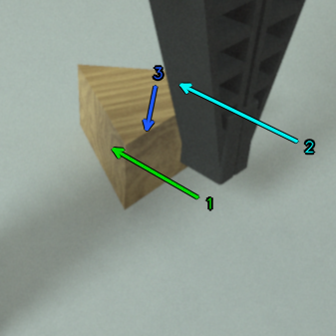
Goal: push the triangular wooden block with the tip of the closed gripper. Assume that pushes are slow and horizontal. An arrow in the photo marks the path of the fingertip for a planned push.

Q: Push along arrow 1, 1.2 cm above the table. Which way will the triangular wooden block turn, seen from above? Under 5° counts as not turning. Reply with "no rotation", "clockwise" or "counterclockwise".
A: clockwise
